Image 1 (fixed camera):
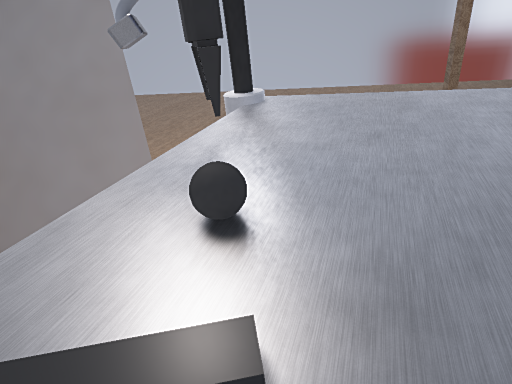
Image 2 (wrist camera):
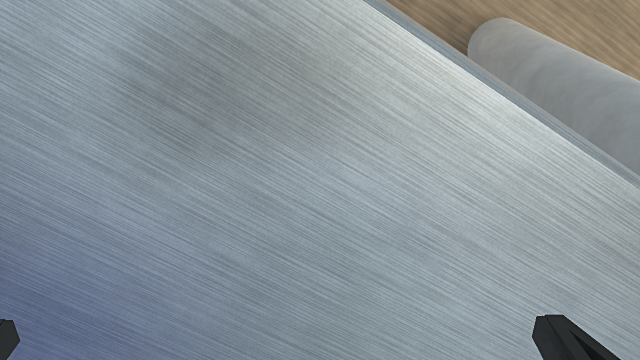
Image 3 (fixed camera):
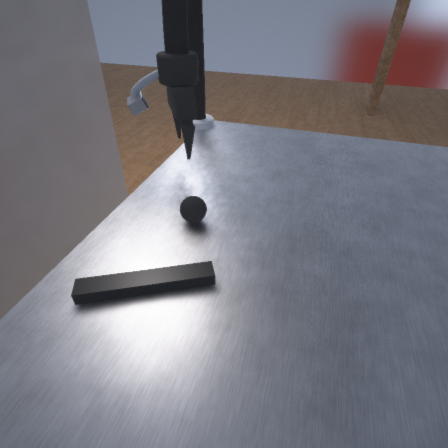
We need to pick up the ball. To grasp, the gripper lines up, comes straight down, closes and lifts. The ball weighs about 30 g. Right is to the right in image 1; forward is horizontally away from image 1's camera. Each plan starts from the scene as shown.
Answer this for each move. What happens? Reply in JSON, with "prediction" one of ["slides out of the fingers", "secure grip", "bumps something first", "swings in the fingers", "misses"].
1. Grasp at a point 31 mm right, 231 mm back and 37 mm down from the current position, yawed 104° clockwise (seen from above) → {"prediction": "misses"}
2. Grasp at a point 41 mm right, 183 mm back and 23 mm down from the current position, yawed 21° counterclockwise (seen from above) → {"prediction": "slides out of the fingers"}
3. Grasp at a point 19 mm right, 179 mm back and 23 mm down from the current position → {"prediction": "secure grip"}
